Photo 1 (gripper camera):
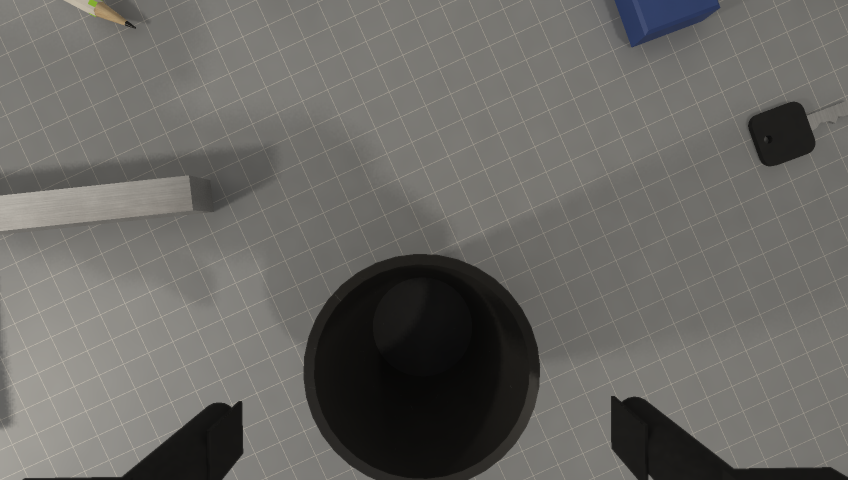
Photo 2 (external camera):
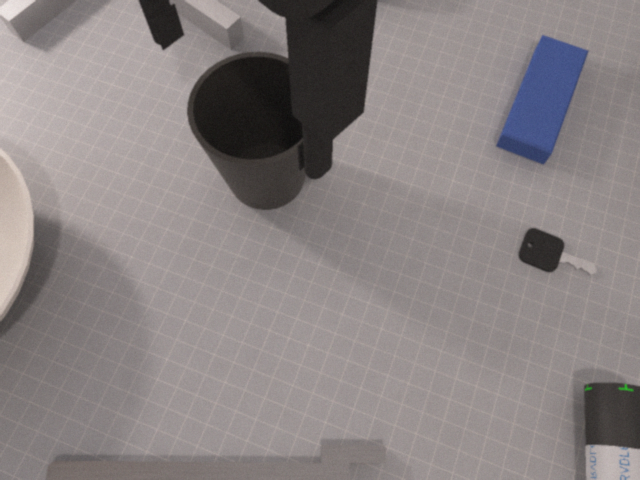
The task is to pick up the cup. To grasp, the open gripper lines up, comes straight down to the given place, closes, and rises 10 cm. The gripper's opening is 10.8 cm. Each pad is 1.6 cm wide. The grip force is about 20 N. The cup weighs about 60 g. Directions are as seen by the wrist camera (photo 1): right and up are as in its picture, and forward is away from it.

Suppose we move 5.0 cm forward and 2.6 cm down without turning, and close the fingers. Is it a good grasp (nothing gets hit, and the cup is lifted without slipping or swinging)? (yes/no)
no
